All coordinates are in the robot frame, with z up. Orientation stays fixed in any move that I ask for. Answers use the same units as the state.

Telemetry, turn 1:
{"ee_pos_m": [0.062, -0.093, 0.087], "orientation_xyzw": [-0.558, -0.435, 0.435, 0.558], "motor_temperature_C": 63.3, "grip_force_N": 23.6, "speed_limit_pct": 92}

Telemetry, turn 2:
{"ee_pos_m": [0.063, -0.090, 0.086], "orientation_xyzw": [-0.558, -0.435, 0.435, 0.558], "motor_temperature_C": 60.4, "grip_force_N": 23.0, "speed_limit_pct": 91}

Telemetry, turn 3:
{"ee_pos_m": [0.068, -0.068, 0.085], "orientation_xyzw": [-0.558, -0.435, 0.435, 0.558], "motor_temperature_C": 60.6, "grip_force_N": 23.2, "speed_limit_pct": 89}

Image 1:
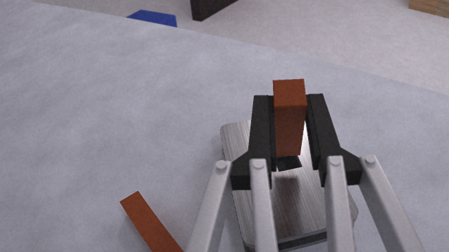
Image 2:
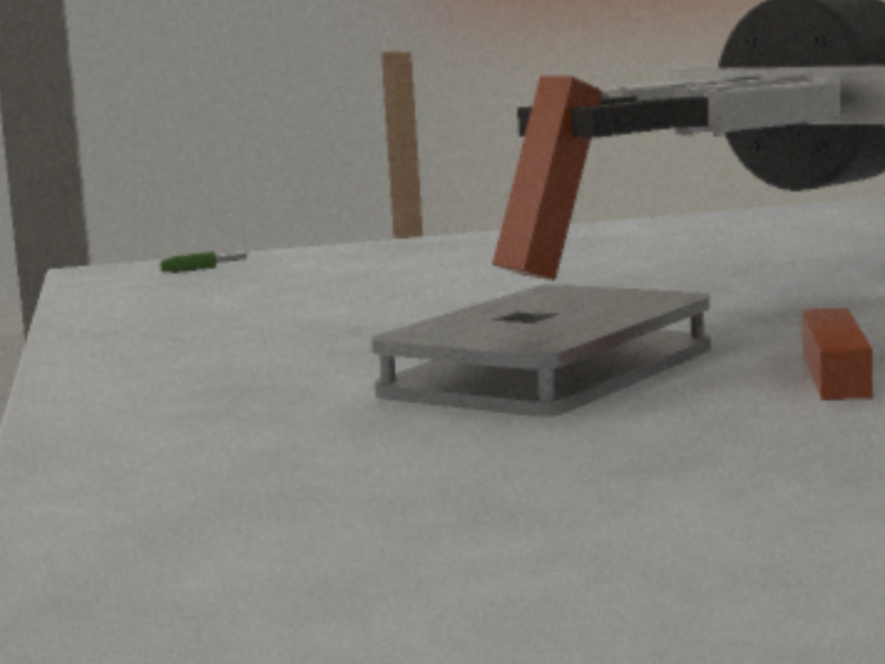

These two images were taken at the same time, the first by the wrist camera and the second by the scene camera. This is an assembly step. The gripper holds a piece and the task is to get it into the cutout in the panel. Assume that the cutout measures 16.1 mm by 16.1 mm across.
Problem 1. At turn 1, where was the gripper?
[0.062, -0.093, 0.087]
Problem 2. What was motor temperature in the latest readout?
60.6 C
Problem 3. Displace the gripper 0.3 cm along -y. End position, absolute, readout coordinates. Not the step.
[0.068, -0.071, 0.085]
